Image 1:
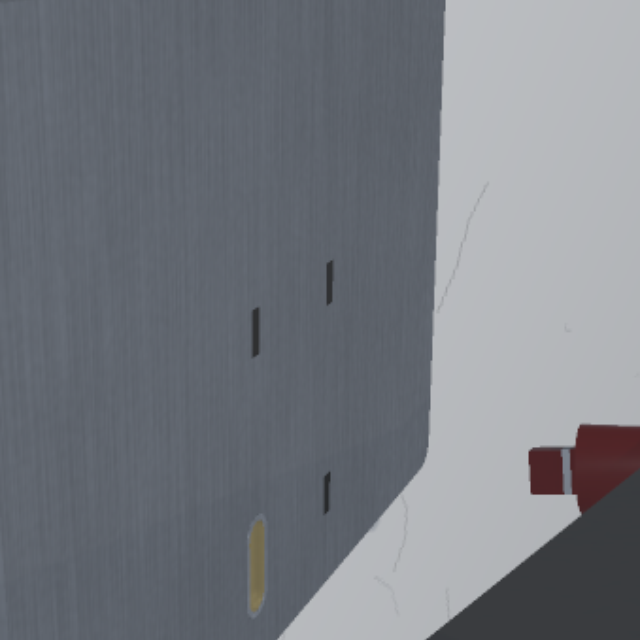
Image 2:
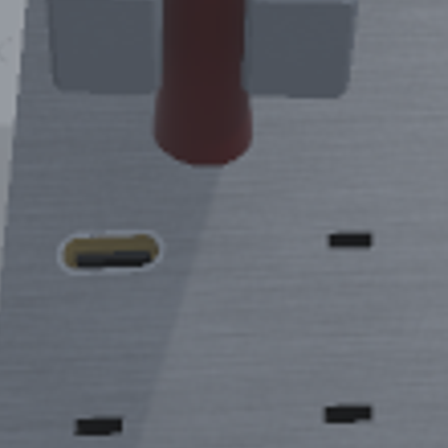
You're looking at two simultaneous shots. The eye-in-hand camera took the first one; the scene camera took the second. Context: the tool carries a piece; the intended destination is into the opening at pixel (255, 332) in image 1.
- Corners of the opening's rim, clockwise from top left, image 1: [251, 311], [259, 305], [259, 353], [251, 358]
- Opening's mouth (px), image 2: [350, 240]
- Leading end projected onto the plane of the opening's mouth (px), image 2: [238, 264]
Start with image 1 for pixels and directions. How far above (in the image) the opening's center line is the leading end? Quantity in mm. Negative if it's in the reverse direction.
-8.8
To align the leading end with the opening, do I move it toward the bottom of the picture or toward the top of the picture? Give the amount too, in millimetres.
Up, 8.8 mm
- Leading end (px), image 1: [531, 470]
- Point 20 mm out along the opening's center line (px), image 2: [328, 147]
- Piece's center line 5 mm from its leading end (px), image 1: [587, 470]
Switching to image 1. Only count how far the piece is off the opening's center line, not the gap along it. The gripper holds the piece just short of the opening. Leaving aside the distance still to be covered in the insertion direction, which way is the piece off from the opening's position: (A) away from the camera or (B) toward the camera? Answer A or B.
A
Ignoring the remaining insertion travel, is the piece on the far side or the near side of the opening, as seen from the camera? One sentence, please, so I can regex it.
It is on the far side.
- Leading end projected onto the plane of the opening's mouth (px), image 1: [264, 436]
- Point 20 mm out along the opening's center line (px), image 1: [493, 363]
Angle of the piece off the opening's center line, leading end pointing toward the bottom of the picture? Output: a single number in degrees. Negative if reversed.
8.3
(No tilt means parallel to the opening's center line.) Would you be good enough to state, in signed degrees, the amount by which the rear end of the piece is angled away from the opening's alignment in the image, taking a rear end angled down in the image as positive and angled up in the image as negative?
-8.3°
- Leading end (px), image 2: [201, 155]
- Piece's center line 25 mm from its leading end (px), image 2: [206, 13]
